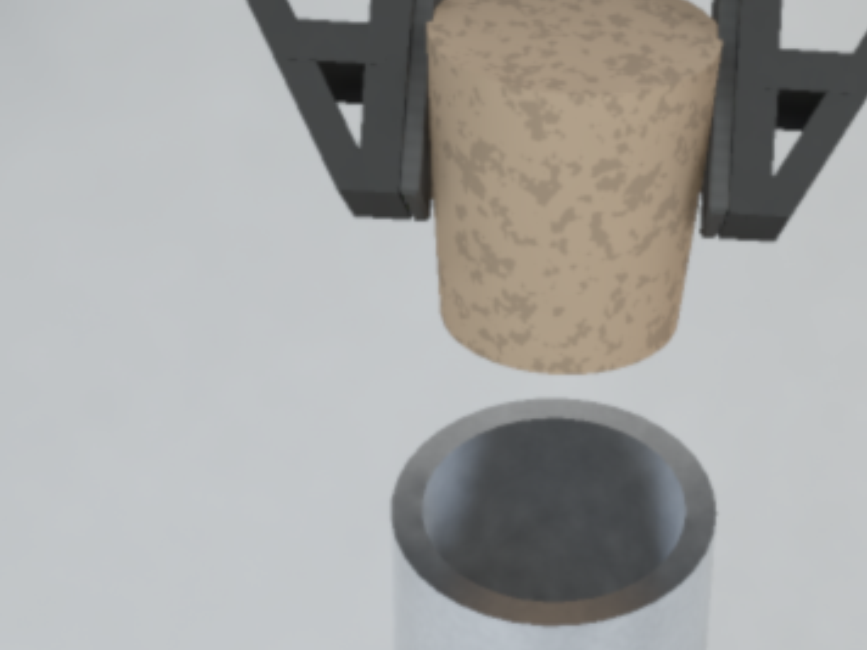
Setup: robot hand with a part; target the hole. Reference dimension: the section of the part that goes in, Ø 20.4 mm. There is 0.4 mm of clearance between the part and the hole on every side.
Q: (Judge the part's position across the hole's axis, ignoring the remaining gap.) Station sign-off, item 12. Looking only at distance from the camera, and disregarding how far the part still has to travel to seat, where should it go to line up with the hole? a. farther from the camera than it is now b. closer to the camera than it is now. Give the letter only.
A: b

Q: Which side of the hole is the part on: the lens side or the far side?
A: the far side

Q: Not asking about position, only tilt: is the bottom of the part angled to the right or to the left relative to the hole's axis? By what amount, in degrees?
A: 1° left

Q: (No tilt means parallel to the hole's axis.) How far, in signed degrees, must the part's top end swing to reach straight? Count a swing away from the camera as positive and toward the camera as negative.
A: -8°
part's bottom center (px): [559, 311]
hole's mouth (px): [554, 505]
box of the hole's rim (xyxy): [423, 418, 685, 601]
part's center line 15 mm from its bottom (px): [569, 137]
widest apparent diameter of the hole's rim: 262 px
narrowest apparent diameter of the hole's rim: 183 px
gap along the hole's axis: 19.2 mm
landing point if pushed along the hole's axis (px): [554, 494]
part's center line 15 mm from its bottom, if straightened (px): [564, 152]
